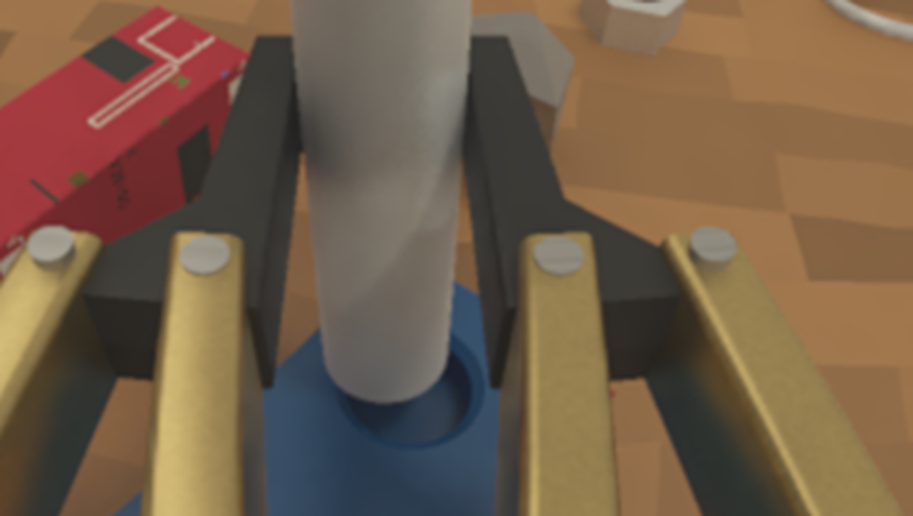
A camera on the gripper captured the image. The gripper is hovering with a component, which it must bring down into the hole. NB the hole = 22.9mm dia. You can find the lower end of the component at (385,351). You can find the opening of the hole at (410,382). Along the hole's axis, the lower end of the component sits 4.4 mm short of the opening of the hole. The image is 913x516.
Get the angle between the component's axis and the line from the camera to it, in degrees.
35
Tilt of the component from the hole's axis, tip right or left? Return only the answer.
right
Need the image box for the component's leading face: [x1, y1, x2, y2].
[324, 304, 446, 402]
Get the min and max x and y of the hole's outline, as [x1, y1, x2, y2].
[346, 330, 473, 439]
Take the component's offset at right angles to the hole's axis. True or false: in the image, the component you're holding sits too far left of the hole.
True
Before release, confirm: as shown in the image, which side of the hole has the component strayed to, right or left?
Left
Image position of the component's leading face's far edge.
(394,305)
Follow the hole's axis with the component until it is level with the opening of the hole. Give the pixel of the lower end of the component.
(383,363)
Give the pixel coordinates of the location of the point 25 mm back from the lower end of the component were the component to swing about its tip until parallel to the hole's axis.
(396,272)
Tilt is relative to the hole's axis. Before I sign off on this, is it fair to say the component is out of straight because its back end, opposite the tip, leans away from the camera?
Yes
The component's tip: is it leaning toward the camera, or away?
toward
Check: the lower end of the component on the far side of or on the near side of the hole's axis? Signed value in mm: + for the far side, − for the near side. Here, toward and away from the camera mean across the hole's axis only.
3
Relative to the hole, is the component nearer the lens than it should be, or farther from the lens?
Farther
